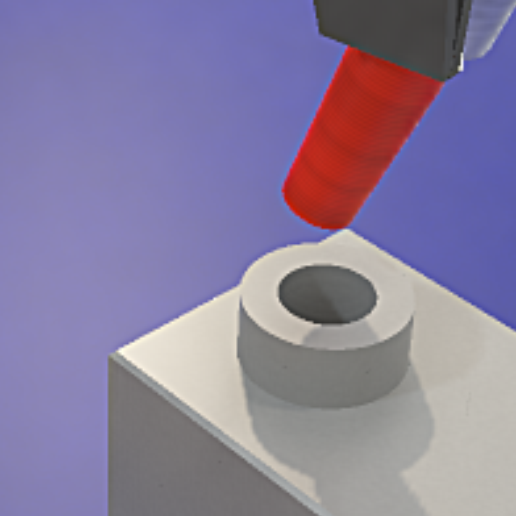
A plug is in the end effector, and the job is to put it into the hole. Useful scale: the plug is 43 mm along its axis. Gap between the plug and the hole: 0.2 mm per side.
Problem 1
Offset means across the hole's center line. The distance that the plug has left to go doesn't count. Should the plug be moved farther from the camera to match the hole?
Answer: No
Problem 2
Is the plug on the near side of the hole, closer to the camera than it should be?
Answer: No
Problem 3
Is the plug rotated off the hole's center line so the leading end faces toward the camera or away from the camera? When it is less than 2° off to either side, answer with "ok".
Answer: away
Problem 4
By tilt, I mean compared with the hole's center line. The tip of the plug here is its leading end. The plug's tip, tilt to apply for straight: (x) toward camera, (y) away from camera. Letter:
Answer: x
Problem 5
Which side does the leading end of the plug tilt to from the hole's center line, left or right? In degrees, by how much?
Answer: left, 19.9°
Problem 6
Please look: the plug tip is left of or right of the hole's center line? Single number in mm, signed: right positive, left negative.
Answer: -1.9
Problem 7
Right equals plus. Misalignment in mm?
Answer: -1.9 mm
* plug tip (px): (318,201)
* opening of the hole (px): (327,294)
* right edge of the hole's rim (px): (377,298)
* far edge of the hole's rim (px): (329,264)
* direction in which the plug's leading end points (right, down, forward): [-0.36, 0.74, 0.57]
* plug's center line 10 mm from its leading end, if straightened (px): (323,126)
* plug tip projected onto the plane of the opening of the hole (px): (313,267)
